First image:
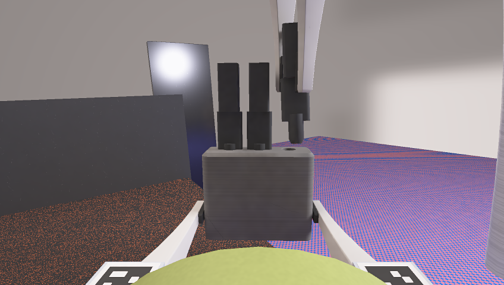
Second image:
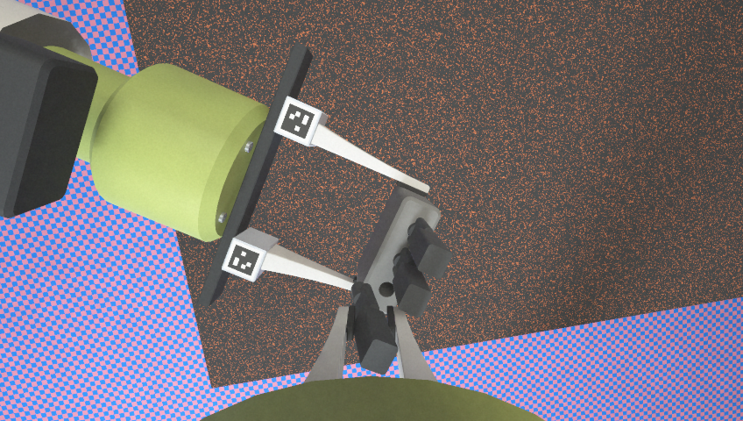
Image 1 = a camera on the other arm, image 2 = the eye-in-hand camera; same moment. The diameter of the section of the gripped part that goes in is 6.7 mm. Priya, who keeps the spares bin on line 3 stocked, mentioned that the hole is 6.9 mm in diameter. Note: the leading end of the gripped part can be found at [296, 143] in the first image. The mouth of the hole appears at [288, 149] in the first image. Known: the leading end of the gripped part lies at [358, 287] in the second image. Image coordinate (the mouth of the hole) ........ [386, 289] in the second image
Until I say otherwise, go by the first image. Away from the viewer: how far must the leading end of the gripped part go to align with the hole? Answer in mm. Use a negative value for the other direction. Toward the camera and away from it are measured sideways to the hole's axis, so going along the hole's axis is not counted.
12

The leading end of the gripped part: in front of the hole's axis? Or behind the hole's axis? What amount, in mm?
12 mm in front

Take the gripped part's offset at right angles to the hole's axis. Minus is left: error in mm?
4 mm

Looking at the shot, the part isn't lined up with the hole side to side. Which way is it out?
Right

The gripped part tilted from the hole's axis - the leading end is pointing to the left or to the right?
Right

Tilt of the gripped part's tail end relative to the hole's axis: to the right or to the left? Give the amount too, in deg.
3° left

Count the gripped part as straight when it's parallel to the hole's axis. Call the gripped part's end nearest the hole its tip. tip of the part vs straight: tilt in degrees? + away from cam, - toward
-7°
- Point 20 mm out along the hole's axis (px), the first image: [289, 108]
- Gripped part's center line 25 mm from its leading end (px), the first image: [294, 85]
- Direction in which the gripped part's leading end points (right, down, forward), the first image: [0.04, 1.00, 0.05]
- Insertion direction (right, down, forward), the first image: [0.00, 0.99, 0.17]
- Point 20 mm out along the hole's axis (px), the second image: [390, 310]
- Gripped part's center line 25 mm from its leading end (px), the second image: [366, 315]
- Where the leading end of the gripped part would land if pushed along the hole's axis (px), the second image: [358, 282]
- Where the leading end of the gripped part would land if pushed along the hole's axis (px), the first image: [296, 154]
